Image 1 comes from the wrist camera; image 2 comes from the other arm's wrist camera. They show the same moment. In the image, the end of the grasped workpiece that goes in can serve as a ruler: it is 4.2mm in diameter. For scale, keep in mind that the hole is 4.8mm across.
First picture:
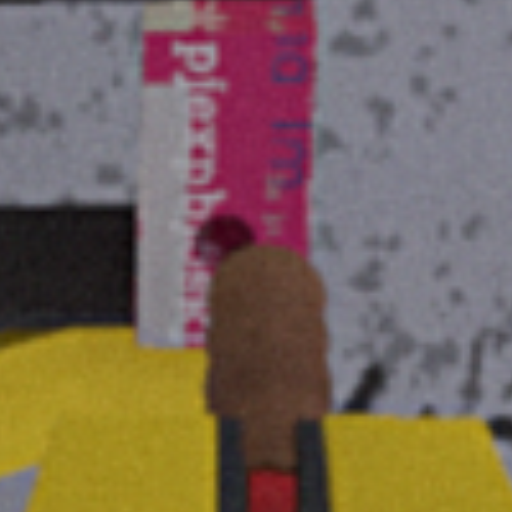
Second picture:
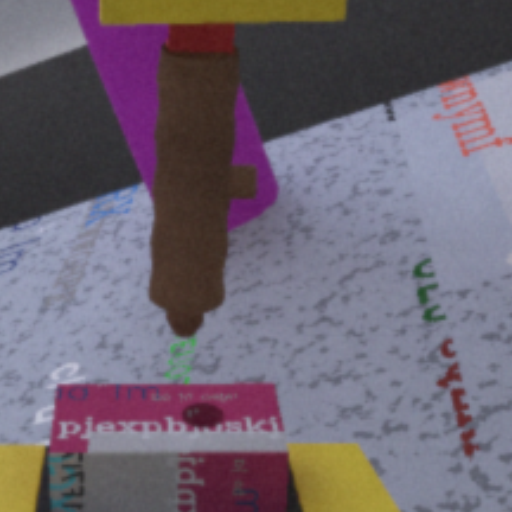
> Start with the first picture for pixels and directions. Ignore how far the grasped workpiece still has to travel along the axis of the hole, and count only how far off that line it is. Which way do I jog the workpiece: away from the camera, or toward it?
away
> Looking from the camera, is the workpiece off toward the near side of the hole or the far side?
Near side
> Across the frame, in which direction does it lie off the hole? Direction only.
right
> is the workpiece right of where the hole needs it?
yes
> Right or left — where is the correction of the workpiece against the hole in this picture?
Left
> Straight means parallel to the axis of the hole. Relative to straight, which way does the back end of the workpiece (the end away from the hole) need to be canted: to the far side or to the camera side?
Camera side
